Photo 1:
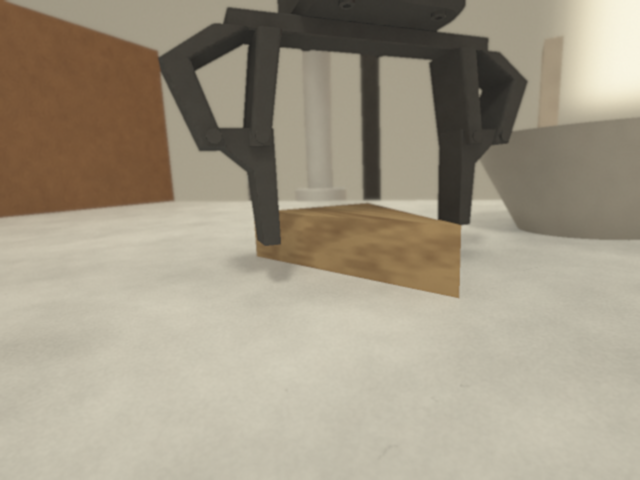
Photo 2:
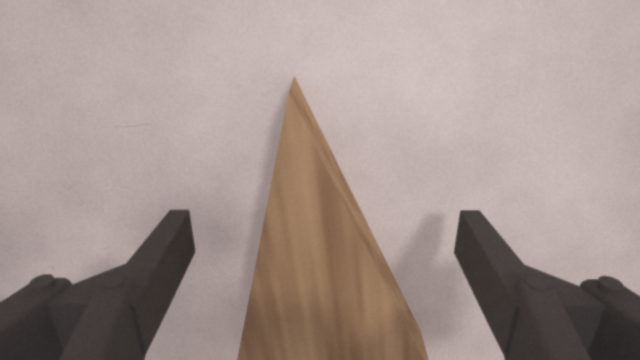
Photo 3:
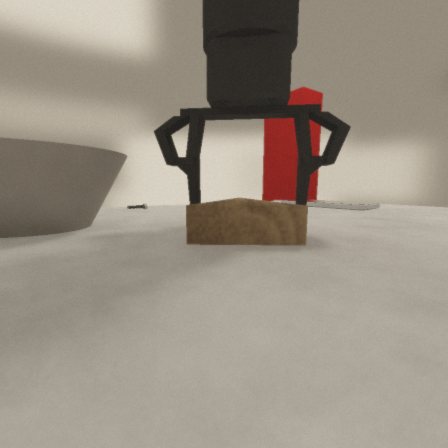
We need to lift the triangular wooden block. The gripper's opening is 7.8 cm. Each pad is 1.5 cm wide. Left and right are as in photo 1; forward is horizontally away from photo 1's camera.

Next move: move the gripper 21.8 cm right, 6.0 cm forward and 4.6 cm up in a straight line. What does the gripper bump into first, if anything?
The triangular wooden block
